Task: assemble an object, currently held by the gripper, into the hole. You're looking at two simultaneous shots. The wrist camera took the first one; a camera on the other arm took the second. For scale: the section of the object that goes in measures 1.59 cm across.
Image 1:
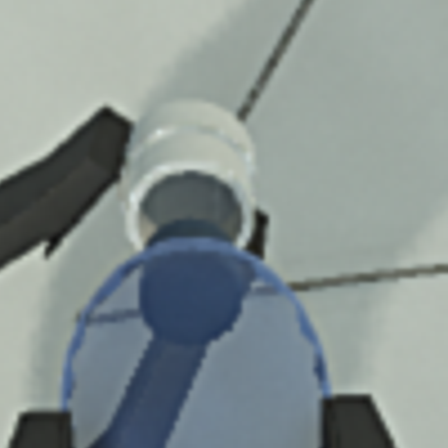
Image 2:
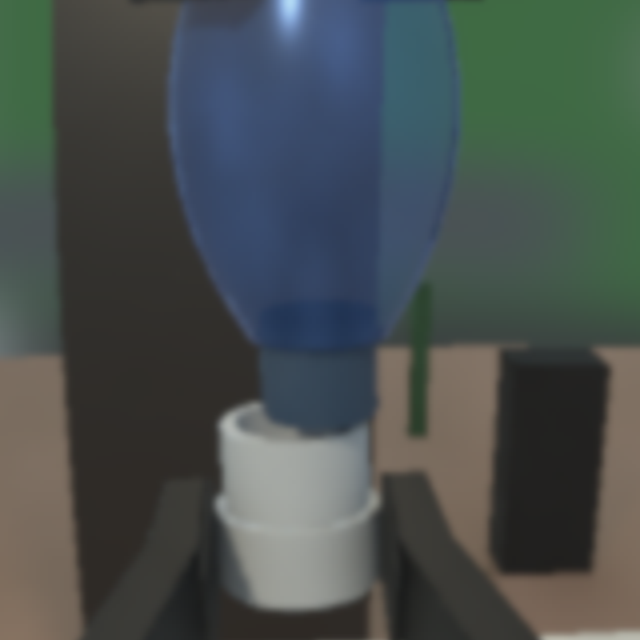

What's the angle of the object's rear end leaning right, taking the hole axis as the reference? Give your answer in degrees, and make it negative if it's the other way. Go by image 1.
0
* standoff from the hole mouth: 2.3 mm
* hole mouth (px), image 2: (294, 419)
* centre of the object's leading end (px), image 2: (320, 413)

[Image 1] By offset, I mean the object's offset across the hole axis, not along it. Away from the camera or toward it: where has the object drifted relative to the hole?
Away from it

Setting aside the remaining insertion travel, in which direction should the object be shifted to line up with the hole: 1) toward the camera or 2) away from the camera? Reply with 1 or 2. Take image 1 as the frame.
1
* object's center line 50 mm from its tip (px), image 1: (197, 433)
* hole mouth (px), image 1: (189, 219)
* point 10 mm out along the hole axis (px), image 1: (191, 247)
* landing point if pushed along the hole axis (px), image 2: (321, 429)
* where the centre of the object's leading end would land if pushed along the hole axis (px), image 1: (188, 253)

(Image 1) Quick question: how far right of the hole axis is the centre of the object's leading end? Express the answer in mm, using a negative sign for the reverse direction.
-0.4
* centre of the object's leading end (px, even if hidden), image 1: (189, 260)
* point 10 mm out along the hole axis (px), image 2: (292, 350)
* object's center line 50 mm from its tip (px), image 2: (313, 41)
